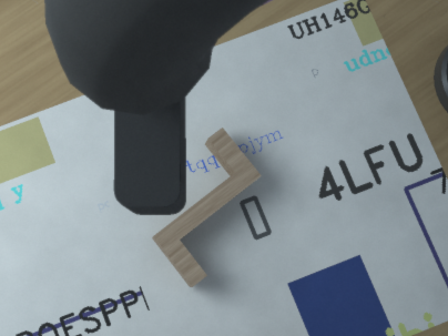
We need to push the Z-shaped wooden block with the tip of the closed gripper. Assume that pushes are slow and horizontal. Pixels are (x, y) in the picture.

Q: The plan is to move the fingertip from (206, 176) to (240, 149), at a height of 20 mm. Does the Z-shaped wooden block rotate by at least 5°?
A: Yes
